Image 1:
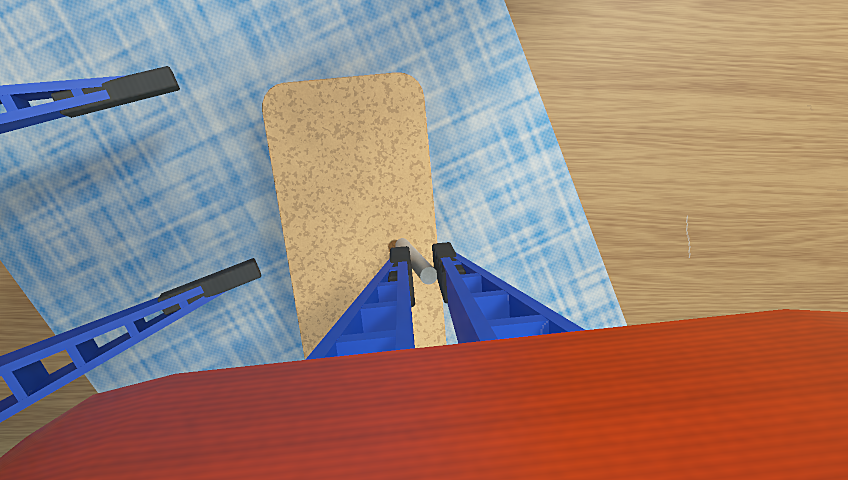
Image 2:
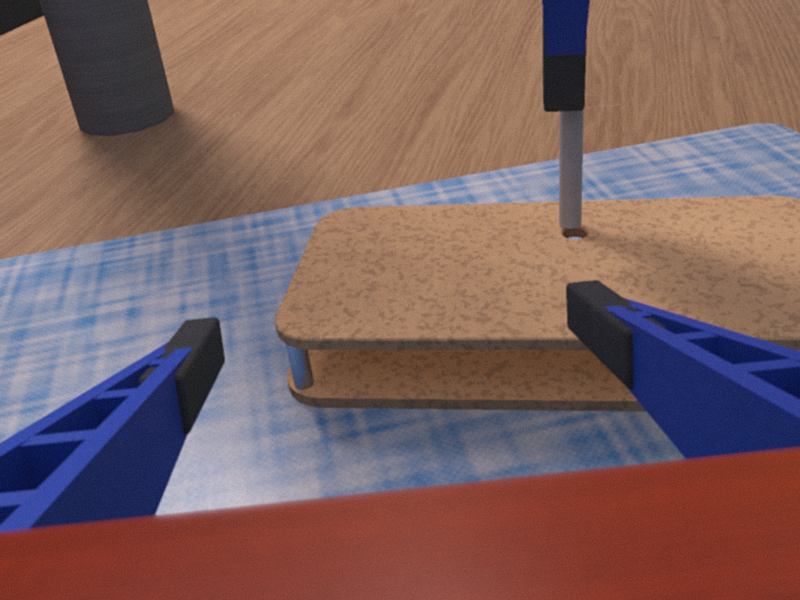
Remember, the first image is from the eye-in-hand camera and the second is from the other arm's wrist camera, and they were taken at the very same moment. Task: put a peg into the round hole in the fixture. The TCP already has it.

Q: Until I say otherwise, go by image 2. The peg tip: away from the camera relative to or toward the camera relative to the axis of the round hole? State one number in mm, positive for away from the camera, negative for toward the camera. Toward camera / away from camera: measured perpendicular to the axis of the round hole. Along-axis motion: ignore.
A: 3.2
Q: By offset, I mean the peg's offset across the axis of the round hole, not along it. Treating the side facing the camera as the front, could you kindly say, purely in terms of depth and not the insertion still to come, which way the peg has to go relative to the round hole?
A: Toward the front
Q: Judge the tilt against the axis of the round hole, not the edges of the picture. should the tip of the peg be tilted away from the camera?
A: yes
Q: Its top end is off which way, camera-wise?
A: Away from the camera.
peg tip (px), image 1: [402, 244]
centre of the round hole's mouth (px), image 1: [395, 247]
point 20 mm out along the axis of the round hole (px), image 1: [394, 259]
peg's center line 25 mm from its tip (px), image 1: [413, 257]
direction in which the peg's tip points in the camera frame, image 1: [-0.22, -0.21, 0.95]
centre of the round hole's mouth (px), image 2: [575, 232]
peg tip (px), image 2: [570, 224]
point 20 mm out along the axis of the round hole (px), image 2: [576, 163]
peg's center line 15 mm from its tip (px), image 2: [570, 170]
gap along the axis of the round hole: 0.7 mm
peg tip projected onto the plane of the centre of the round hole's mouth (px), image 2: [570, 226]
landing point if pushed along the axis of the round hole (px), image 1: [402, 244]
